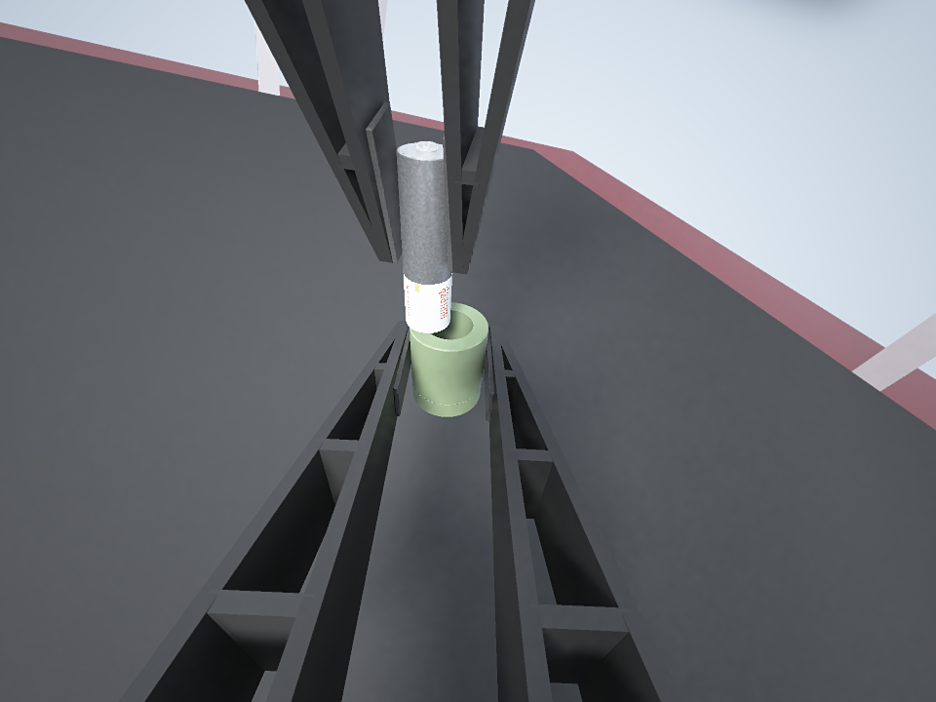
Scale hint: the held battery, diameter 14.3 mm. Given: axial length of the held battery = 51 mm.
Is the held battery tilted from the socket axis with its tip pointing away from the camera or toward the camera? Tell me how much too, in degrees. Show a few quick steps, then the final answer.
If it were straight, the held battery would be seen about 53° from end-on
It's seen about 53° from end-on
Its tail end leans 53 - 53 = 0°
Answer: 0°
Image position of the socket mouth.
[449, 324]
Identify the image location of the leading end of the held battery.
[428, 320]
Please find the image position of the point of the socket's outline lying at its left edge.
[425, 323]
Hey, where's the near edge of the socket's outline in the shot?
[449, 339]
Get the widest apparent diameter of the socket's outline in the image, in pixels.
48
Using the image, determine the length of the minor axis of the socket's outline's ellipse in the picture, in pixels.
29
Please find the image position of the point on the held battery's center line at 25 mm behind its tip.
[427, 249]
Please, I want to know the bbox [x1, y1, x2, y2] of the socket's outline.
[425, 310, 473, 339]
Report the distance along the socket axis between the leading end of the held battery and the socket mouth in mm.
0.6 mm
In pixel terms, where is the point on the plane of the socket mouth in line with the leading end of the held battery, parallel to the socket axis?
[428, 321]
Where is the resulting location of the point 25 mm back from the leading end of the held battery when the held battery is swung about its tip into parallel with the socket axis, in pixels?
[427, 249]
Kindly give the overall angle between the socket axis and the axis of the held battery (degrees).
0
